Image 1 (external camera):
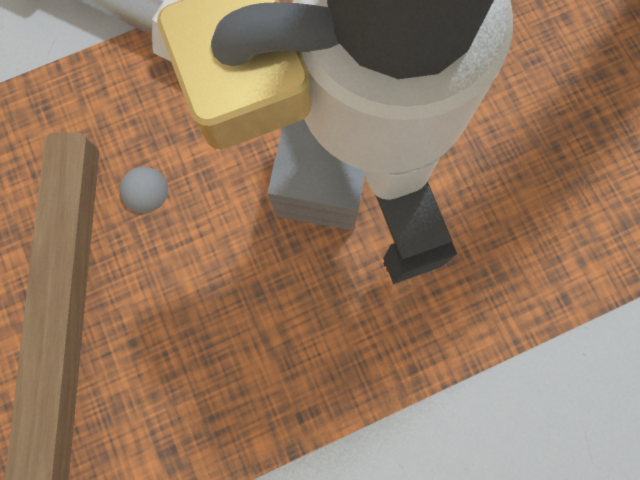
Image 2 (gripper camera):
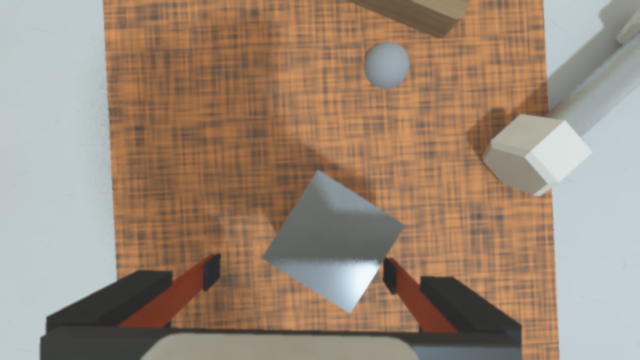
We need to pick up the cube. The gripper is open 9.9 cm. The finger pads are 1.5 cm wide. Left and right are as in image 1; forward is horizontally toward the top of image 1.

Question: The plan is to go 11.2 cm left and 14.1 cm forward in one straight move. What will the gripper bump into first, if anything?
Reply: The cube
